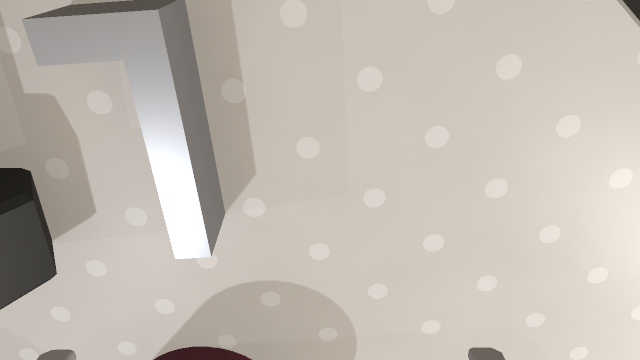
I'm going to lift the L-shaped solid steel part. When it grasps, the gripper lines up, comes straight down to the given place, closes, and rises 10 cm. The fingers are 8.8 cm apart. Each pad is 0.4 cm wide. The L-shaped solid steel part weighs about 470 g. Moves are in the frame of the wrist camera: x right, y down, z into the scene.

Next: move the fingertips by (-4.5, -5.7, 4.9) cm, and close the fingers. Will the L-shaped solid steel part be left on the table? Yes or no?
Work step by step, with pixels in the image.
Open fingertips: (16, 124) and (285, 124)
Their height above the table: 4.1 cm
Way in: clear.
Between the pads: nothing. They close 0.8 cm short of it.
Answer: Yes
